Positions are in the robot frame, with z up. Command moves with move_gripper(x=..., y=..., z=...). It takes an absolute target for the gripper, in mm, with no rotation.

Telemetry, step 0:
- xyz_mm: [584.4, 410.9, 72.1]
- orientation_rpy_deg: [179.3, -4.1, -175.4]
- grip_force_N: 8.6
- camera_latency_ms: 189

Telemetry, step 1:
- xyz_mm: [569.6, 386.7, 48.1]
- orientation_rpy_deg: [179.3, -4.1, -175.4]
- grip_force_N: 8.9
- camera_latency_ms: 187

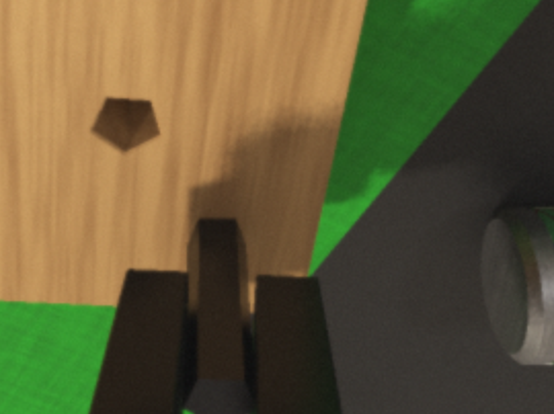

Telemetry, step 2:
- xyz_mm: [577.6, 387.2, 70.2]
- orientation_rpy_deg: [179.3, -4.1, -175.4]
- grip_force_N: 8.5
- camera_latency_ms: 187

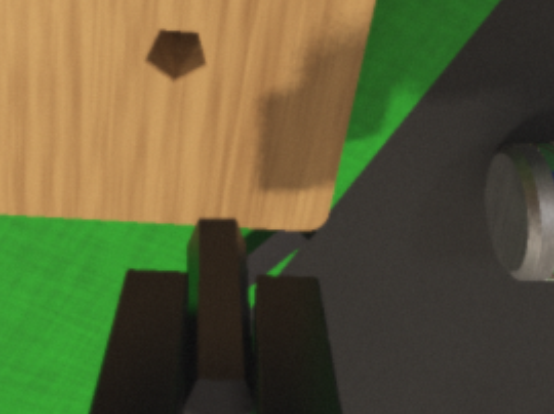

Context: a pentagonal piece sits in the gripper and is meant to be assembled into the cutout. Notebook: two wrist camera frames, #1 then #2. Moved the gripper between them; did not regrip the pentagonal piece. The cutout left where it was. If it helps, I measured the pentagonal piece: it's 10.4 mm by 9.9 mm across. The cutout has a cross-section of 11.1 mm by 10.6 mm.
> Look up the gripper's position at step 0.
[584.4, 410.9, 72.1]

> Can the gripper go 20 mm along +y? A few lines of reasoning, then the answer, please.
Now at [577.6, 387.2, 70.2]
Move by [0.0, 20.0, 0.0]
x: 577.6 + 0.0 = 577.6
y: 387.2 + 20.0 = 407.2
z: 70.2 + 0.0 = 70.2
=> move_gripper(x=577.6, y=407.2, z=70.2)
